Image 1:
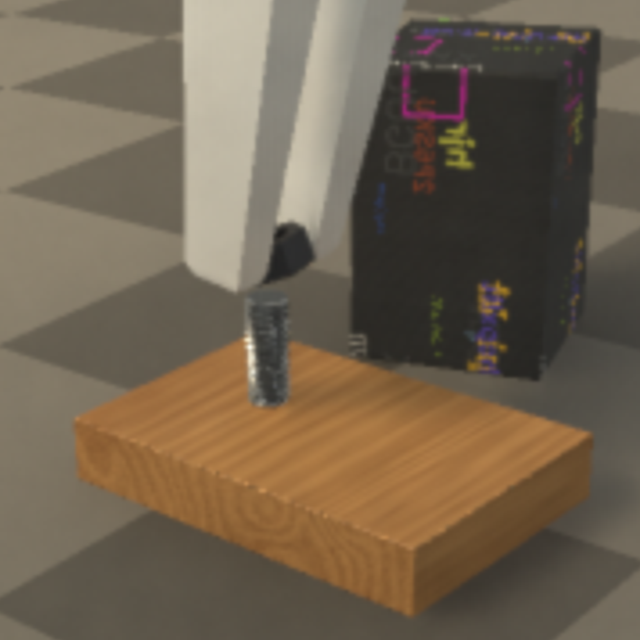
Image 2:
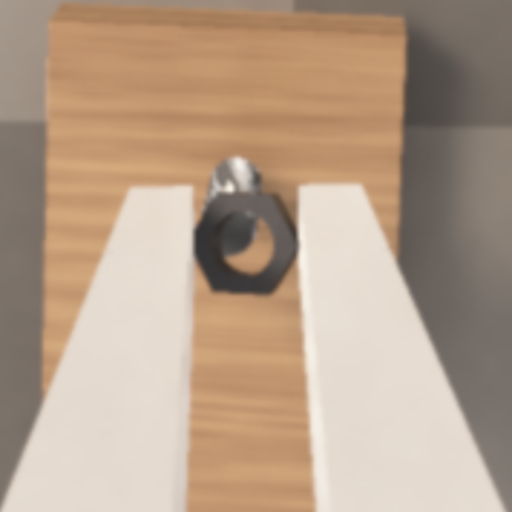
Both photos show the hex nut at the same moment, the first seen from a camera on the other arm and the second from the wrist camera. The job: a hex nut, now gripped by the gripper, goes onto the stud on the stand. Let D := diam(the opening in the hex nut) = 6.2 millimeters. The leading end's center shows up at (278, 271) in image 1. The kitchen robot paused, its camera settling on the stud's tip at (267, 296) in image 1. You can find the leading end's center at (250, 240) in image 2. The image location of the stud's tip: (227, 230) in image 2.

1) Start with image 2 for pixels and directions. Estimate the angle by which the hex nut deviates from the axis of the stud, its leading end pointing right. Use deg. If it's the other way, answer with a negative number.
9
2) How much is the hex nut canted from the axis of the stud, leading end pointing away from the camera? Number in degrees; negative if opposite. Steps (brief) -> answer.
Leading end at (250, 240)
10 mm back along its center line: (232, 247)
If it were straight, that would be at (245, 277)
The difference has a component of 26.2 px closer to the camera
At about 10.1 px/mm, that's 26.2 / 10.1 = 2.6 mm
Its rear end leans asin(2.6 / 10) = 15° that way, so its leading end points farther from the camera
Final answer: 15
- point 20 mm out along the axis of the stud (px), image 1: (264, 154)
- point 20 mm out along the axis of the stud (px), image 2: (213, 306)
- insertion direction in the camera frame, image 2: [0.08, -0.11, 0.99]
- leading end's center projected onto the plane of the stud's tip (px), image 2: (252, 231)
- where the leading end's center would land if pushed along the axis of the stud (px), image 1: (278, 290)
